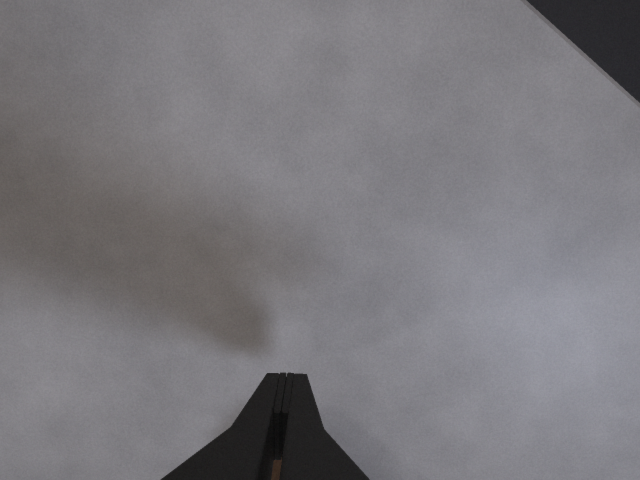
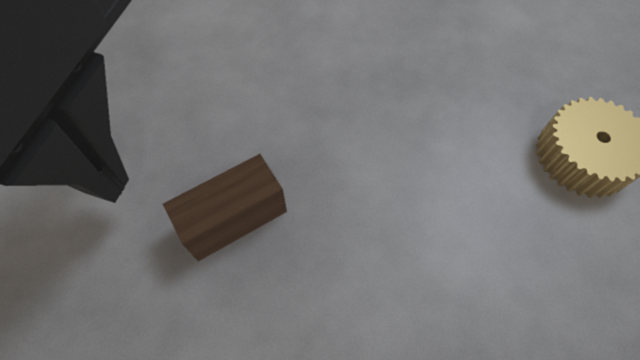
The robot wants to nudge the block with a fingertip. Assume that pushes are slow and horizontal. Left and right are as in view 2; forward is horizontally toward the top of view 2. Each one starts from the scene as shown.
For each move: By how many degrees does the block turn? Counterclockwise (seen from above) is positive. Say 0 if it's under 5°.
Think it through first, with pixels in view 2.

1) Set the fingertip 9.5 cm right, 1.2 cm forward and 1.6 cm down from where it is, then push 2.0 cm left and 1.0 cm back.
Center of mass: (228, 208)
Path: (307, 179) to (267, 196)
Looking along the push, its line passes 0.1 cm left of the center of mass.
That leaves almost no lever to turn it.
Answer: 0

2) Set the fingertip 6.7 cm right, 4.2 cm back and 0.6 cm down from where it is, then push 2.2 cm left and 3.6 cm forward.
Center of mass: (228, 208)
Path: (243, 277) to (203, 203)
Looking along the push, its line passes 0.9 cm left of the center of mass.
Pushing on the left turns it clockwise.
Answer: -50

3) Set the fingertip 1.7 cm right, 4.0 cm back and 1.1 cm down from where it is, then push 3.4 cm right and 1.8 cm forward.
Center of mass: (228, 208)
Path: (136, 276) to (215, 238)
Looking along the push, its line passes 1.1 cm right of the center of mass.
Pushing on the right turns it counterclockwise.
Answer: 26

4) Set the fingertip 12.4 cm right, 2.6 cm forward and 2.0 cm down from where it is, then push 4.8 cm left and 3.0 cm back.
Center of mass: (228, 208)
Path: (361, 160) to (271, 210)
Looking along the push, its line passes 0.8 cm left of the center of mass.
Pushing on the left turns it clockwise.
Answer: -14

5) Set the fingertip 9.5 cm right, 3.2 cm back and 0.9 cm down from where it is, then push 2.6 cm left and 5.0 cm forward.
Center of mass: (228, 208)
Path: (306, 257) to (257, 163)
Looking along the push, its line passes 2.2 cm right of the center of mass.
Pushing on the right turns it counterclockwise.
Answer: 56

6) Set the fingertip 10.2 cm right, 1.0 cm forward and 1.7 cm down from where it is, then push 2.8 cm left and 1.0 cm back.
Center of mass: (228, 208)
Path: (322, 183) to (267, 201)
The line of the push goes through the center of mass.
That leaves almost no lever to turn it.
Answer: 0

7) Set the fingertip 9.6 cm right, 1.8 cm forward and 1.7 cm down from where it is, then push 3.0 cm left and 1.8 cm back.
Center of mass: (228, 208)
Path: (310, 169) to (251, 201)
The line of the push goes through the center of mass.
That leaves almost no lever to turn it.
Answer: 0

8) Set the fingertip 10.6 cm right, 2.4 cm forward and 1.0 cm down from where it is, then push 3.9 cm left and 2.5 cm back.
Center of mass: (228, 208)
Path: (328, 153) to (249, 196)
The line of the push goes through the center of mass.
That leaves almost no lever to turn it.
Answer: 0
